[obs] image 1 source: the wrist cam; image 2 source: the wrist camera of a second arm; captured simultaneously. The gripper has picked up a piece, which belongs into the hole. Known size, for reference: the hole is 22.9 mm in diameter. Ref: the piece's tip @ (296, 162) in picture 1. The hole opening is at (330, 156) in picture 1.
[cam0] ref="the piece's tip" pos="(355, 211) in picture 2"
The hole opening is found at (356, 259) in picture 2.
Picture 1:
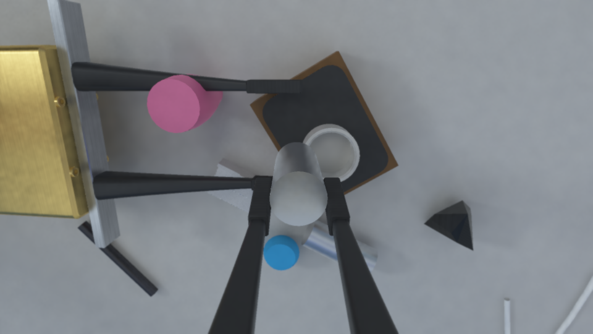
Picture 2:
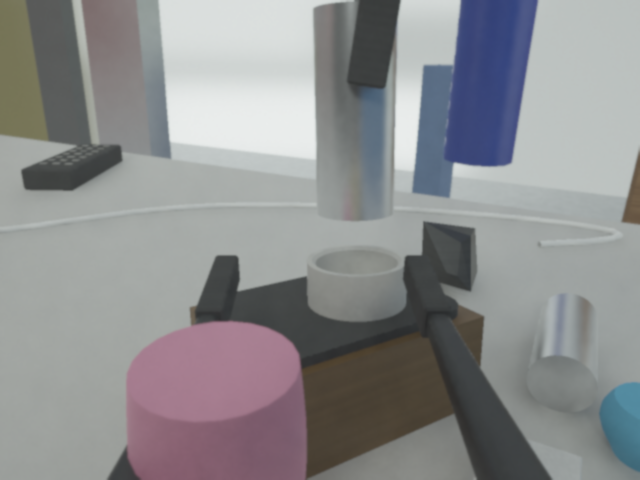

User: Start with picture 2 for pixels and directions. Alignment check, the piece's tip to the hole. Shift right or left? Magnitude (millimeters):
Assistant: 0 mm

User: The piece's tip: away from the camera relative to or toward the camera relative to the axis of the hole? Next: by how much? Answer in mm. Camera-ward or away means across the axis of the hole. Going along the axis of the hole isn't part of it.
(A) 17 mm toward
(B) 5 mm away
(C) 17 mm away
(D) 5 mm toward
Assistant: A

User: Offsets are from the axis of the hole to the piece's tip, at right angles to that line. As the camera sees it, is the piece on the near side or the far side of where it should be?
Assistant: the near side
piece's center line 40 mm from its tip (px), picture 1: (298, 194)
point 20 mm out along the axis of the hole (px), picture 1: (336, 167)
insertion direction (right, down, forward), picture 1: [-0.01, -0.27, 0.96]
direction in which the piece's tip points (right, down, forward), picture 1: [-0.01, -0.27, 0.96]
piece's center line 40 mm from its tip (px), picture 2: (355, 28)
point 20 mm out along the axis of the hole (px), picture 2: (356, 187)
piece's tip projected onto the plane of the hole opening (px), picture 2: (355, 280)
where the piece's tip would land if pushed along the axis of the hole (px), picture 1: (296, 153)
